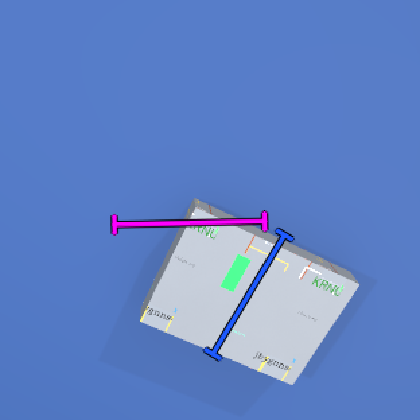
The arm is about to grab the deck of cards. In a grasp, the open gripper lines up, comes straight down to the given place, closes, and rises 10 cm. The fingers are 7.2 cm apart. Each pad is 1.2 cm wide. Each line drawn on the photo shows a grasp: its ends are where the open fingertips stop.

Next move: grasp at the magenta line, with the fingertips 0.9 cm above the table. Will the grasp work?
No
